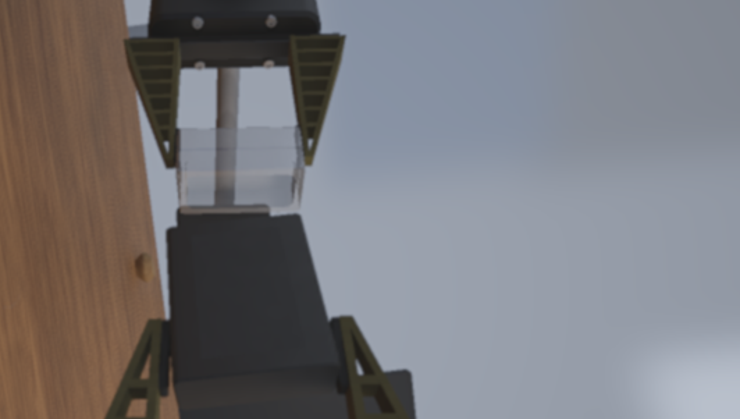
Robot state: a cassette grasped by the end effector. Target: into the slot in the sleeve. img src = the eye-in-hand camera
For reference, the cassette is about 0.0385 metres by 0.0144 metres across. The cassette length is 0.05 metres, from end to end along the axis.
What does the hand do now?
Swing the cassette's rear end 5 deg left and 4 deg away from the camera, pivoting on its leading end. Roll it 2 deg clockwise, as seen from its rear end. Move the cassette 2.5 mm right and 28.8 mm away from the camera. Then slide it straight in.
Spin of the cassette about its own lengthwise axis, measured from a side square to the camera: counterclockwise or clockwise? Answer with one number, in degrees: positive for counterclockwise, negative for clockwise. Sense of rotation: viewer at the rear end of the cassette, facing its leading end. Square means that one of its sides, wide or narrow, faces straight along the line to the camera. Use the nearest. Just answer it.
-4
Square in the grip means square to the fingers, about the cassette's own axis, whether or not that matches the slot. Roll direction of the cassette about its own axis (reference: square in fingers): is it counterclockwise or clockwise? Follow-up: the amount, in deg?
counterclockwise, 3 deg
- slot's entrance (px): (240, 192)
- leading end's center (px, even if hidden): (234, 236)
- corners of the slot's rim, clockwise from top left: (184, 176), (296, 174), (292, 207), (187, 209)
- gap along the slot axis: 46.4 mm
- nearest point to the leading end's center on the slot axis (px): (244, 293)
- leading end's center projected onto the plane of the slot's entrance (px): (230, 131)
